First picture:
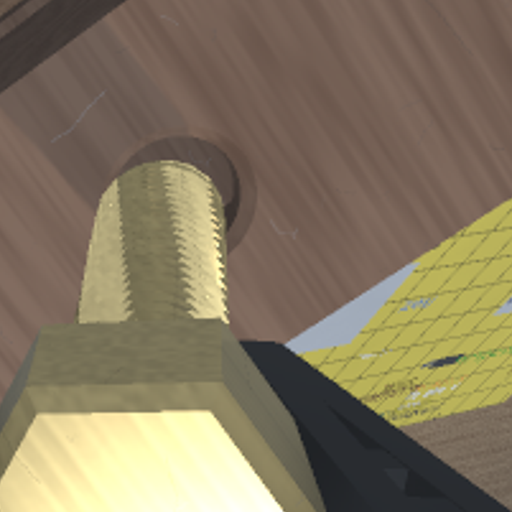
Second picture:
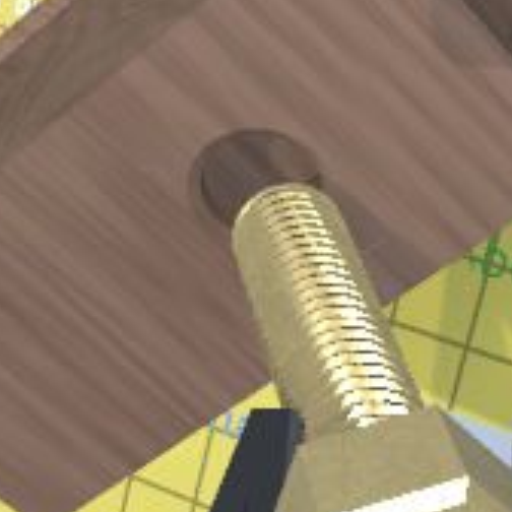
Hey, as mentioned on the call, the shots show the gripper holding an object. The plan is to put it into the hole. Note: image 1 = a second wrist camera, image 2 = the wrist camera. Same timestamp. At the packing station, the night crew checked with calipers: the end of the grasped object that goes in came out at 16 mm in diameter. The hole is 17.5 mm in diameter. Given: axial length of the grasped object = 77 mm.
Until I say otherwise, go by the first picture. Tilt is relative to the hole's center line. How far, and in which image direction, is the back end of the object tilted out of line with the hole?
14° to the left
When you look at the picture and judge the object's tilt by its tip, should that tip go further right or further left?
The tip should go further left.
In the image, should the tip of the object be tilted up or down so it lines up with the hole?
down
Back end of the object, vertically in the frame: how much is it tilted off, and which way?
5°, down
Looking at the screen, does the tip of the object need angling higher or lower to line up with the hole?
Lower
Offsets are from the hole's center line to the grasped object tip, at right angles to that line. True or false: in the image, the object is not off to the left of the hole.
False
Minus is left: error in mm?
-4.5 mm
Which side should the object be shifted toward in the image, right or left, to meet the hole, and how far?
Right, 4.5 mm
